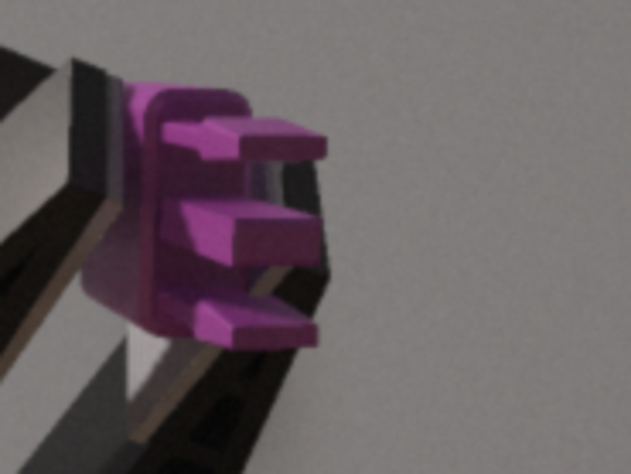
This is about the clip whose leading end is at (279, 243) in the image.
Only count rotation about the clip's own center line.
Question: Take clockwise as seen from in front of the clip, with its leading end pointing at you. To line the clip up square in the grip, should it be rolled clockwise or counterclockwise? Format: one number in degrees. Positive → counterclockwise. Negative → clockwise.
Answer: -20
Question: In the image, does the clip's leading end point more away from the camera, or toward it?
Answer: toward
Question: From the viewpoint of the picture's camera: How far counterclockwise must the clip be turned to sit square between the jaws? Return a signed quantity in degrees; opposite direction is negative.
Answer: -20
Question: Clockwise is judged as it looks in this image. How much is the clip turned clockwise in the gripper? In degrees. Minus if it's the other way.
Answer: -20
